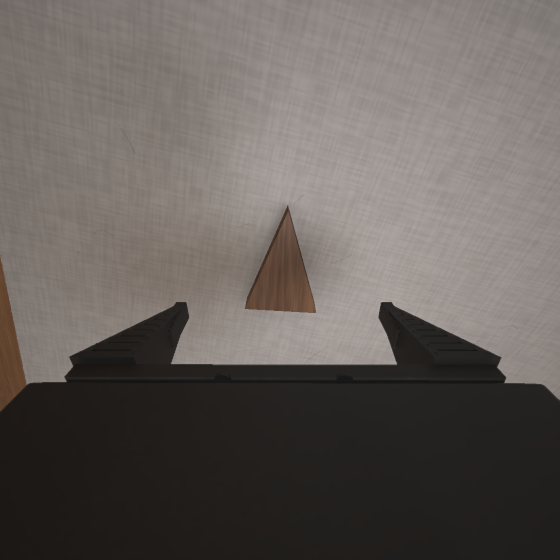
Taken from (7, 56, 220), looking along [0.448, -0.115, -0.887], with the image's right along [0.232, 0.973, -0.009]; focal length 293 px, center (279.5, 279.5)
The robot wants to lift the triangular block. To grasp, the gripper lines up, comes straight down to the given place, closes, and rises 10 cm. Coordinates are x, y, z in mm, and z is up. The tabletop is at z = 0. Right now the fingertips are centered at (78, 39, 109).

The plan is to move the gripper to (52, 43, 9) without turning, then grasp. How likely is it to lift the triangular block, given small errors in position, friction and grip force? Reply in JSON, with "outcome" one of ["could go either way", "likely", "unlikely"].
{"outcome": "could go either way"}

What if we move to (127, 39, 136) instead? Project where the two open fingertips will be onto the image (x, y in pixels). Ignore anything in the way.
(211, 431) and (405, 431)

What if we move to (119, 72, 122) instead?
(278, 382) and (465, 383)

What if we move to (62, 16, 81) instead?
(151, 262) and (316, 262)

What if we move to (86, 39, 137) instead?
(175, 365) and (401, 366)

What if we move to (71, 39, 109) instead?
(182, 296) and (377, 295)

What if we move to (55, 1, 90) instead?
(108, 264) and (284, 264)

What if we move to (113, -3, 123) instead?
(124, 401) and (303, 401)

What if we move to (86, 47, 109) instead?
(210, 320) and (397, 320)
